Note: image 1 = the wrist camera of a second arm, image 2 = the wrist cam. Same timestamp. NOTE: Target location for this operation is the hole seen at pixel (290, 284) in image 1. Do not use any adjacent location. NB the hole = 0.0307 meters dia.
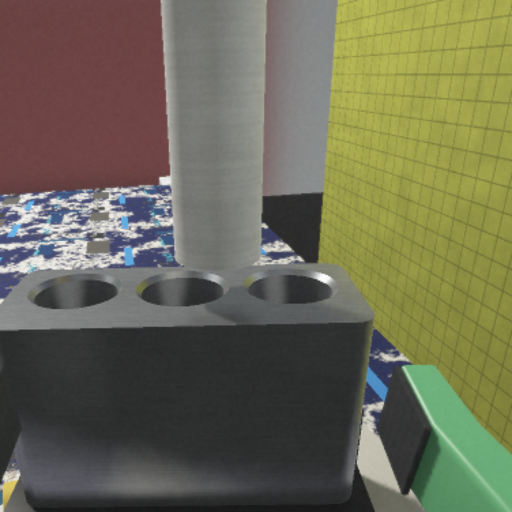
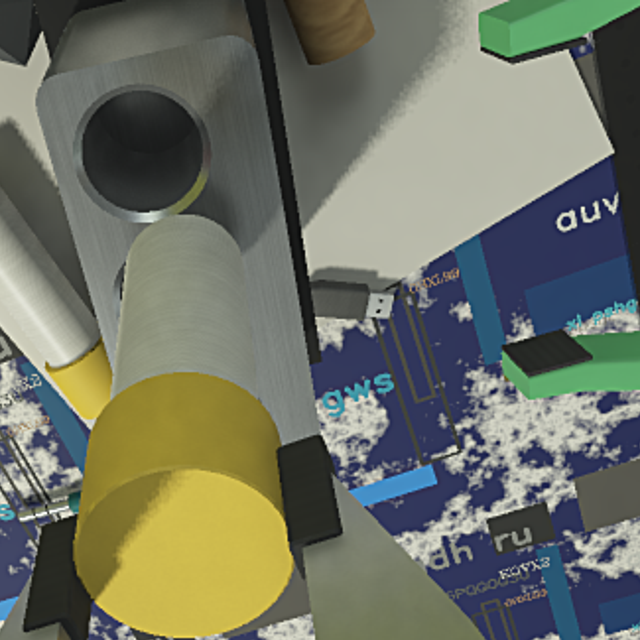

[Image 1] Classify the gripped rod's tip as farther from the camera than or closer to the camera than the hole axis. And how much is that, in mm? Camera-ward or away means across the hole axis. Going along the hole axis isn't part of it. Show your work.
Image 1: leading end at [217, 255], hole at [290, 284]
Image 2: leading end at [184, 271], hole at [142, 156]
Let g be the gap along the axis, d the offset away from image 1's camera, and s the offset to the right in image 1
s ≈ -25.9 mm
In image 1 it looks 9.2 mm out along the axis: 0.93 g + 0.37 d + 0.03 s = 9.2
In image 2 it looks 13.8 mm across the axis (right is positive): -0.97 d - 0.25 s = 13.8
Solving: g = 13.7 mm, d = -7.6 mm
Final answer: Closer, 7.6 mm
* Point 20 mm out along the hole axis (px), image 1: [292, 231]
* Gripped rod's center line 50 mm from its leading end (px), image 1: [215, 98]
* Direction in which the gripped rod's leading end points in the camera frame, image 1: [0.03, 0.90, 0.44]
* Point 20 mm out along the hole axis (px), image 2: [139, 183]
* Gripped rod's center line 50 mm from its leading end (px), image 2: [184, 367]
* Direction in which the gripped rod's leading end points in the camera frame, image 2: [0.00, -0.57, 0.82]
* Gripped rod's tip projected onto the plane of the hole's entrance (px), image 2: [184, 250]
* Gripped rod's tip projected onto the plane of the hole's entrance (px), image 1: [218, 291]
